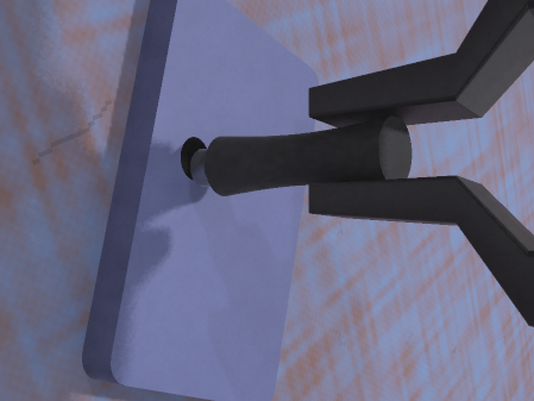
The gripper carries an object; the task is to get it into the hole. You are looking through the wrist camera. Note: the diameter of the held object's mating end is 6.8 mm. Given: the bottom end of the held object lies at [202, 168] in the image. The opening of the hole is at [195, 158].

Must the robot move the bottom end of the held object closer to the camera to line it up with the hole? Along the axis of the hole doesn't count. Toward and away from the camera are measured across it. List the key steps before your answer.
Tip at [202, 168], hole at [195, 158]
Gap along the axis ≈ 0.2 mm
Pushed straight in, it lands at [201, 168]
Its miss has a component of 5.5 px farther from the camera
Scale that way ≈ 3.66 px/mm
Offset = 5.5 / 3.66 = 1.5 mm
Answer: Yes

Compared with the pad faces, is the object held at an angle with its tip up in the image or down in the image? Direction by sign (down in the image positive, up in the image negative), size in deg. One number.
-1

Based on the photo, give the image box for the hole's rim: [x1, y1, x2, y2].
[180, 136, 209, 180]

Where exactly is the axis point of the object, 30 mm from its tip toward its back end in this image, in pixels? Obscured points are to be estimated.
[351, 155]

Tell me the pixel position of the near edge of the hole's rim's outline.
[180, 160]

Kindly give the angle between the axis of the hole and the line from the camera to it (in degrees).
49°

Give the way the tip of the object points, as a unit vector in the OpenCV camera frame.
[-0.74, -0.02, 0.68]
